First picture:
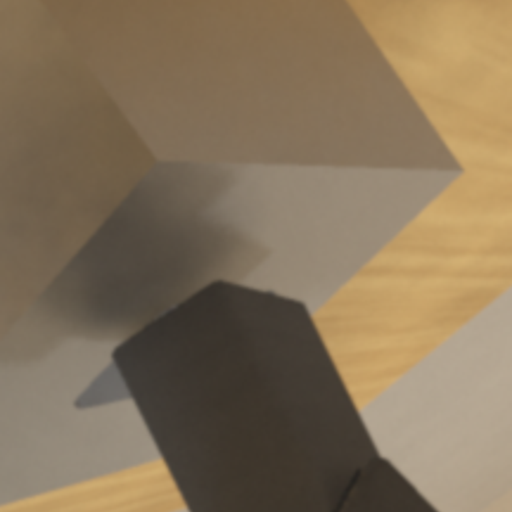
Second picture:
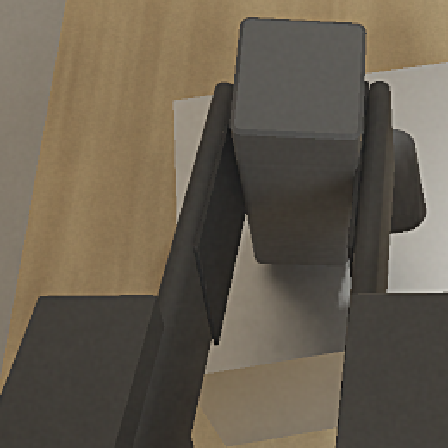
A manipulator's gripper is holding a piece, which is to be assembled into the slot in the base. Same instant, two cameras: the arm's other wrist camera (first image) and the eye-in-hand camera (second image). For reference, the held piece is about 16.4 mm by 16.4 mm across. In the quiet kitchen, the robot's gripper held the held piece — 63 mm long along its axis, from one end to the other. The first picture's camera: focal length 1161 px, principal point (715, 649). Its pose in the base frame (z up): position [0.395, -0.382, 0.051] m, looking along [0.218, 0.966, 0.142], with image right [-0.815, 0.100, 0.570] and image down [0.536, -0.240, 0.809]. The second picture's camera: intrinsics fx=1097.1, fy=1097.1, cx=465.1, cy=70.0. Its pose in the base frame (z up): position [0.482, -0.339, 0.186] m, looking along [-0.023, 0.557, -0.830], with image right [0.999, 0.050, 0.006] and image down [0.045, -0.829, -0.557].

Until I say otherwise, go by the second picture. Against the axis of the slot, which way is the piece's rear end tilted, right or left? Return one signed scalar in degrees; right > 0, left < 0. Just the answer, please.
+4
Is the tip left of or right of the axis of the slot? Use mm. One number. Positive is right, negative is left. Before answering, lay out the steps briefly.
Tip at (304, 220), slot at (362, 184)
Gap along the axis ≈ 3.4 mm
Pushed straight in, it lands at (306, 229)
Its miss has a component of 63.9 px left
Scale that way ≈ 5.5 px/mm
Offset = 63.9 / 5.5 = 11.6 mm
=> -11.6
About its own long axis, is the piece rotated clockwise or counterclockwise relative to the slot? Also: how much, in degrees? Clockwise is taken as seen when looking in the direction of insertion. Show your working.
Across its tip, its midline runs from (261, 219) to (347, 222)
Matched to the slot, that would run from (261, 225) to (346, 215)
So it's rolled about 9° clockwise
=> 9 degrees clockwise
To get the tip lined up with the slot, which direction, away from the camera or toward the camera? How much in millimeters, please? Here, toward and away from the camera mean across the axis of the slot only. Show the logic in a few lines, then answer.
The second picture: tip at (304, 220), slot at (362, 184)
The first picture: tip at (209, 324), slot at (178, 348)
Let g be the gap along the axis, d the offset away from the second picture's camera, and s the offset to the right in the second picture
s ≈ -11.6 mm
In the second picture it looks -4.7 mm out along the axis: 0.47 g + 0.88 d + 0.05 s = -4.7
In the first picture it looks -0.5 mm out along the axis: 0.96 g + 0.22 d + 0.2 s = -0.5
Solving: g = 3.4 mm, d = -6.5 mm
=> 6.5 mm away
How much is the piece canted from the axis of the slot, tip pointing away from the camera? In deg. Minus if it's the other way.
+10
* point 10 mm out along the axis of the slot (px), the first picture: (230, 417)
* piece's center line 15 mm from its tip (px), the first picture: (269, 444)
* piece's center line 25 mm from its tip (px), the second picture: (302, 174)
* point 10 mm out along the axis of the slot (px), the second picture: (358, 158)
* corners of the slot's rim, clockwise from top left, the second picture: (298, 142), (412, 126), (429, 228), (309, 246)
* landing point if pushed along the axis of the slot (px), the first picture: (190, 299)
